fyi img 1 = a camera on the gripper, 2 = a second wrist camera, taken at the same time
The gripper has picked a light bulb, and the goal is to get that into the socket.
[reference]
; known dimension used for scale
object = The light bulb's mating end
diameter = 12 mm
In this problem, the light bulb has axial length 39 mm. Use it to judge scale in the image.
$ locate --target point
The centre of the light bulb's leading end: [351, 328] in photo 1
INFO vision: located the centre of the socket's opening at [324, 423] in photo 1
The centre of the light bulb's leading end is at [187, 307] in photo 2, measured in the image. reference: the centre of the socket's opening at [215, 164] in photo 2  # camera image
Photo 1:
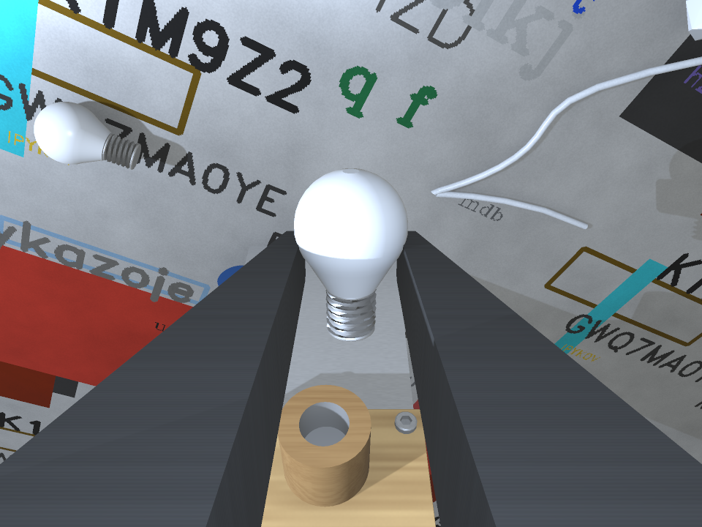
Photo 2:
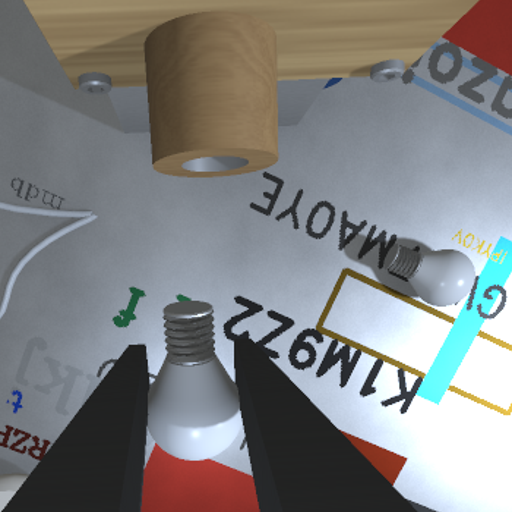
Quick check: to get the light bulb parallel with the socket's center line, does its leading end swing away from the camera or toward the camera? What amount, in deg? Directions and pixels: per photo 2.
Away, 13°

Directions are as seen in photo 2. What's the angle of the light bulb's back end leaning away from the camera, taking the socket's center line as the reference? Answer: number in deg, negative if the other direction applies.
+13
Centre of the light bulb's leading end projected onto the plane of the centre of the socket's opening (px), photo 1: [351, 397]
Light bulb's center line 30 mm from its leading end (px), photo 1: [350, 212]
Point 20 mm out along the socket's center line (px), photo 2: [219, 268]

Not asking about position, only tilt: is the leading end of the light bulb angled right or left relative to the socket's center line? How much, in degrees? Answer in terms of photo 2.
0°
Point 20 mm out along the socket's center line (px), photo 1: [321, 375]
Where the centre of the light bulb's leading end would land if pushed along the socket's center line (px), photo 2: [180, 174]

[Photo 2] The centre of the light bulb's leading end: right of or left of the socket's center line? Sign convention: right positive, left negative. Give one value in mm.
-7.4

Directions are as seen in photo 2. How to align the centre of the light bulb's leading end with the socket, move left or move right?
Right
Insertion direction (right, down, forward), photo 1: [0.00, 0.77, 0.64]
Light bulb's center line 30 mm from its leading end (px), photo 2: [194, 421]
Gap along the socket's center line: 28.0 mm

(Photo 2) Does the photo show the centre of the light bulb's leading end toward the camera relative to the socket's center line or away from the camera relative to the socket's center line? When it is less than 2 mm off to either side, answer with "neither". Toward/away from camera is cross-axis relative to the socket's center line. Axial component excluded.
Away

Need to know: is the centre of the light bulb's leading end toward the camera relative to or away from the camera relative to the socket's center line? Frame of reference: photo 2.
Away
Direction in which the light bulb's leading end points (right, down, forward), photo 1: [0.00, 0.89, 0.45]

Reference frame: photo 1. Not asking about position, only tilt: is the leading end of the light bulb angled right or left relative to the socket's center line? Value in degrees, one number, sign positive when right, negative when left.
-1
